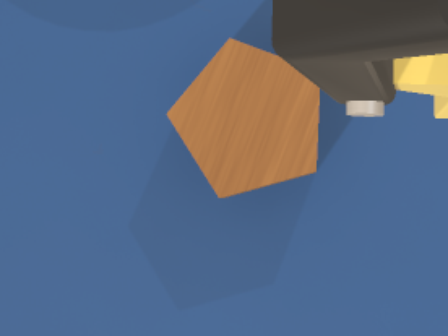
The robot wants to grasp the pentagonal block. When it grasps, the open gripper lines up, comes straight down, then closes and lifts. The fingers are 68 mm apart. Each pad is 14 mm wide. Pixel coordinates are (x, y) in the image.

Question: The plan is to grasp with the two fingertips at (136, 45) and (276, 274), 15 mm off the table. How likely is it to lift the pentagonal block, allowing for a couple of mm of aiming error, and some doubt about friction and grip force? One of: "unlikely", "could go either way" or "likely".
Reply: could go either way
